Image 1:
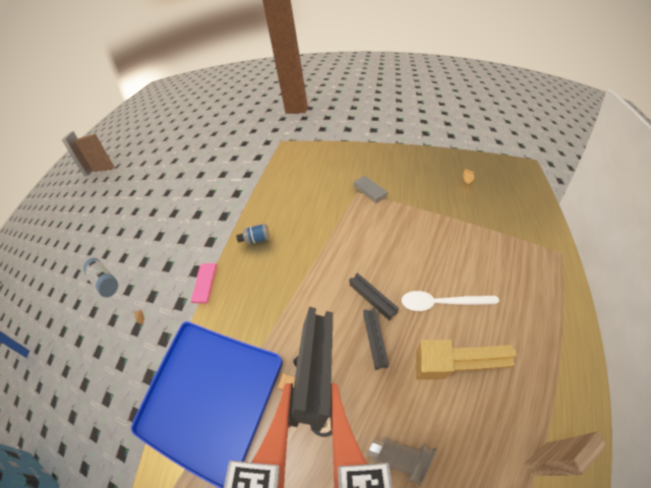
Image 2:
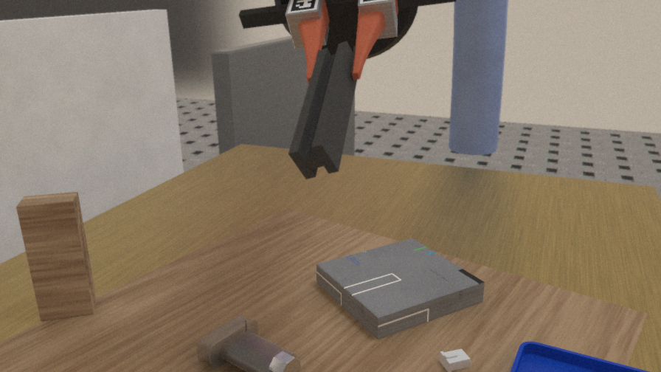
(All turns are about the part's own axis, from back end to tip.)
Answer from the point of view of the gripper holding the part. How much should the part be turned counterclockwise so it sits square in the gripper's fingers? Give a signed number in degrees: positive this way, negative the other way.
16
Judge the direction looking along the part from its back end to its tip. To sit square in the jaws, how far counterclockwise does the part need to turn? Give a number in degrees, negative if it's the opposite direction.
16
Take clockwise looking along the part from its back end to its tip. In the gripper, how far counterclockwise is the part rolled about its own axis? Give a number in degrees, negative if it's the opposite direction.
-16
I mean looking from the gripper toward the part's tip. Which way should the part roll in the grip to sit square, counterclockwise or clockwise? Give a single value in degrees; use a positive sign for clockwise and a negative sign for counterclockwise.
-16
